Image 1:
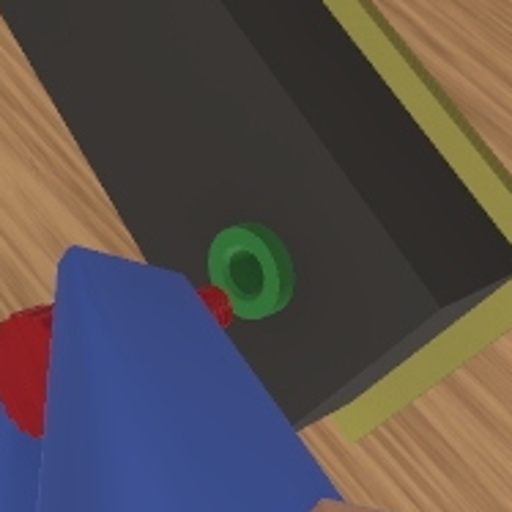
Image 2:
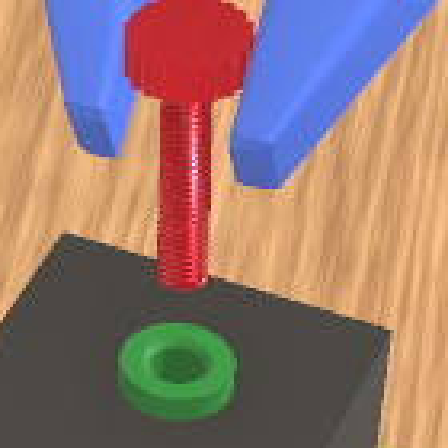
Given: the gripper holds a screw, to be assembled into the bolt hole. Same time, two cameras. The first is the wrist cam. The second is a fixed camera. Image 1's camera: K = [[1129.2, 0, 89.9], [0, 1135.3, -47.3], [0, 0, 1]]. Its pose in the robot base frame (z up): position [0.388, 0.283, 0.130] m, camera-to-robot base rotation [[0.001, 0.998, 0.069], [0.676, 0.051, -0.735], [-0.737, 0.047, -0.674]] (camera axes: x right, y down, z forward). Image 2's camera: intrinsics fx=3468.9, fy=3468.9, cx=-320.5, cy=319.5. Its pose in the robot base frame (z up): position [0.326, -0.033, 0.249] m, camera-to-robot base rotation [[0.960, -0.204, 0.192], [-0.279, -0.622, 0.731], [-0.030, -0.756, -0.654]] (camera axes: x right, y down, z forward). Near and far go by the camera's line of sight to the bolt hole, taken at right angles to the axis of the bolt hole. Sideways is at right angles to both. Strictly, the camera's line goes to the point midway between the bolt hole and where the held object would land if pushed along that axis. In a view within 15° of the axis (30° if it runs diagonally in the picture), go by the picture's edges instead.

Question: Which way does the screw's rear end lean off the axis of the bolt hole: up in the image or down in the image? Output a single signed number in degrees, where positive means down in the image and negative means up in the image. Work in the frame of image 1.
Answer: -1
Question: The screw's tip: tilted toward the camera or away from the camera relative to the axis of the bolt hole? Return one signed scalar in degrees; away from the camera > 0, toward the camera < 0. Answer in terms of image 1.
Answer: 3
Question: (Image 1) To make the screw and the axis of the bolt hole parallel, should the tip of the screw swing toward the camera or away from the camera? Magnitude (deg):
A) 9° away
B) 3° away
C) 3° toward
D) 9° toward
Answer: C
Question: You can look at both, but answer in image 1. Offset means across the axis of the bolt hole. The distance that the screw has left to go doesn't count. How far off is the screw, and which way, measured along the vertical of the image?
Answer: 2.4 mm toward the bottom
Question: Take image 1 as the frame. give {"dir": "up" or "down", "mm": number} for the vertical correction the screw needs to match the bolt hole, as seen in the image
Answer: {"dir": "up", "mm": 2.4}
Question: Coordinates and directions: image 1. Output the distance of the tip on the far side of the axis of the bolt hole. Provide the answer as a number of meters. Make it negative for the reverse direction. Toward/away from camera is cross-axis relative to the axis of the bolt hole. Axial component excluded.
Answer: -0.0019
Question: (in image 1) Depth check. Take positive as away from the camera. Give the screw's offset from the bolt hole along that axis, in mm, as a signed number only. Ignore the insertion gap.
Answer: -1.9
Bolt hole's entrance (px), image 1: (242, 273)
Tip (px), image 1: (216, 306)
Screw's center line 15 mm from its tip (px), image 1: (126, 339)
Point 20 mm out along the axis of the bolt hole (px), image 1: (124, 317)
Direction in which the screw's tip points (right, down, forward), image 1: [0.71, -0.02, 0.70]
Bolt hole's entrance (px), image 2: (177, 360)
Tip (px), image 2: (182, 275)
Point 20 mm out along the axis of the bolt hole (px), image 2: (191, 199)
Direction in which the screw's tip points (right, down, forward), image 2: [0.07, 0.77, 0.64]
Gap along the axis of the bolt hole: 0.0081 m
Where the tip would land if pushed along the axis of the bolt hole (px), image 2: (176, 339)
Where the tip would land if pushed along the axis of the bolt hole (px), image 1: (261, 289)
